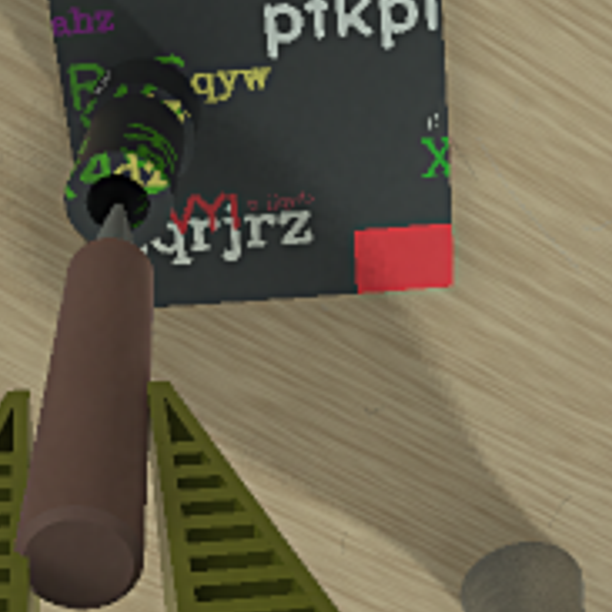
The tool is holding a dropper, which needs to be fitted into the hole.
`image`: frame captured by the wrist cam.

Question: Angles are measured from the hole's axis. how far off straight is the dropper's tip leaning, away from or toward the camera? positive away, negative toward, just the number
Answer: +5°
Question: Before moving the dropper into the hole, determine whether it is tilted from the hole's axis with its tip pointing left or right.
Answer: left
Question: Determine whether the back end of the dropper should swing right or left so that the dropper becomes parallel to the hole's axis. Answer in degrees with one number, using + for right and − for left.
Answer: -3
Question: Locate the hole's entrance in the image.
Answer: (117, 203)
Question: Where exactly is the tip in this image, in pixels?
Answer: (118, 208)
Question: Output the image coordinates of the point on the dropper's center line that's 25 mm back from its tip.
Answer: (111, 266)
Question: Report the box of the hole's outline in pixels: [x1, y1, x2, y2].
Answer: [86, 173, 149, 232]
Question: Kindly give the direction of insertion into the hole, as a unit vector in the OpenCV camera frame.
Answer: [0.12, -0.38, 0.92]
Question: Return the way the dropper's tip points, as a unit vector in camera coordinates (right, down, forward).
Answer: [0.04, -0.31, 0.95]
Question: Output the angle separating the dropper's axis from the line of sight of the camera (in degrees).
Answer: 21
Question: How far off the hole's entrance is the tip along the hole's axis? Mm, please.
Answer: 0.3 mm
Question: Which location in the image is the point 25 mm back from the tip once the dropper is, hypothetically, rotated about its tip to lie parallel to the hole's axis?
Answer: (98, 276)
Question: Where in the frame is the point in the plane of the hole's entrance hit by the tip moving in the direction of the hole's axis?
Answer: (118, 208)
